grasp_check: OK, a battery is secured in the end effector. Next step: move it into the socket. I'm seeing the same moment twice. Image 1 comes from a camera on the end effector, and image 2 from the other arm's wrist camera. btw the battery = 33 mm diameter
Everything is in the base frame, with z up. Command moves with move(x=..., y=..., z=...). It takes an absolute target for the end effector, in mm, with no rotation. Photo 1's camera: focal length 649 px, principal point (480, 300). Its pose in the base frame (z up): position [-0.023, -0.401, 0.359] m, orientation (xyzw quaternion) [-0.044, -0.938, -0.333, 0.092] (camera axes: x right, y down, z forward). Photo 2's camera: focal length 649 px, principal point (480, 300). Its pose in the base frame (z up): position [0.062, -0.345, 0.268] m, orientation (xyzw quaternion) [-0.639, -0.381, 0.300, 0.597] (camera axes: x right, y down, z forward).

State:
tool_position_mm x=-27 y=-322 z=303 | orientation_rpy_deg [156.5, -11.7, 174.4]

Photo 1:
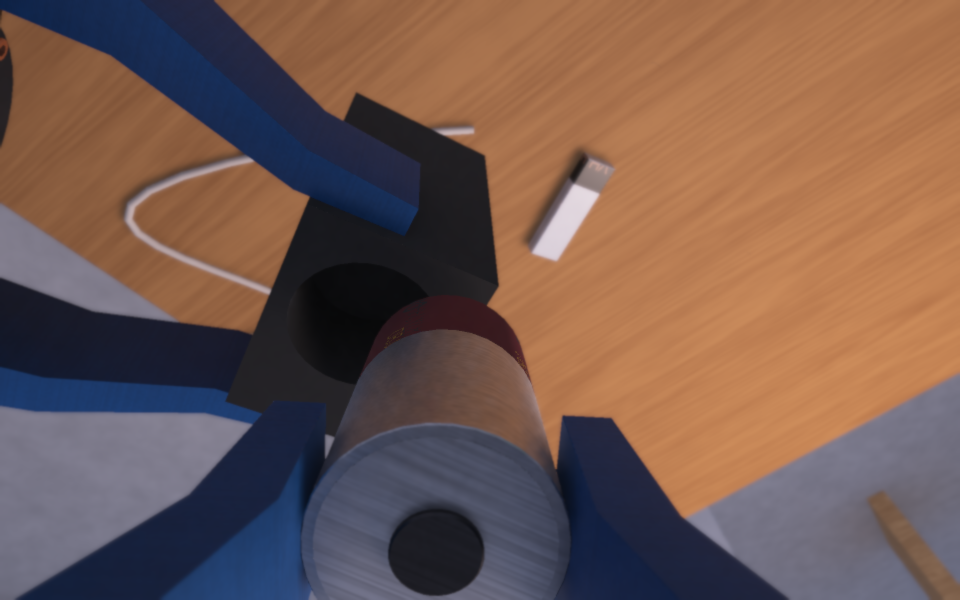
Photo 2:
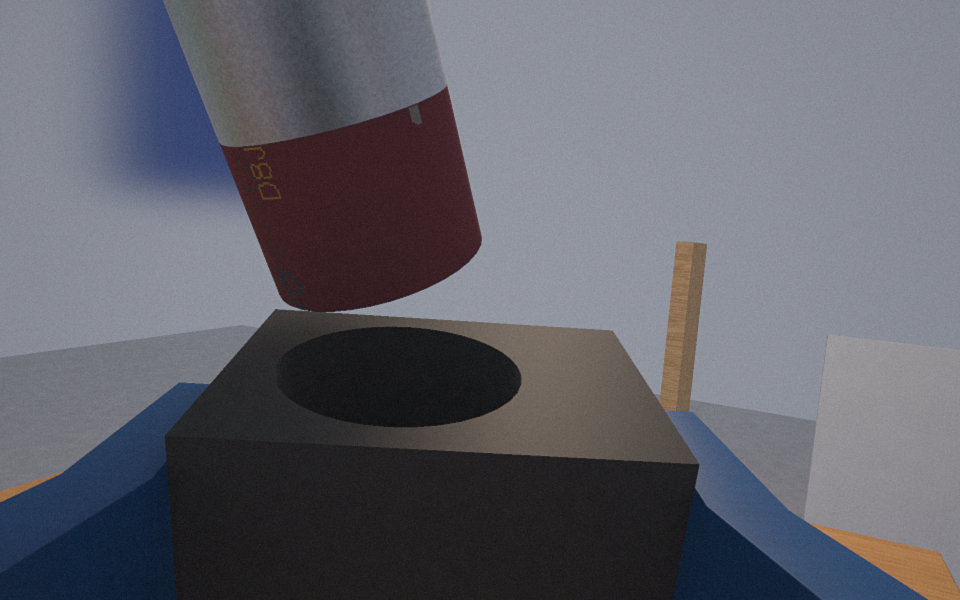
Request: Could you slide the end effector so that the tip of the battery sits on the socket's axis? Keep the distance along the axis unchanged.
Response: move(x=-9, y=-326, z=300)
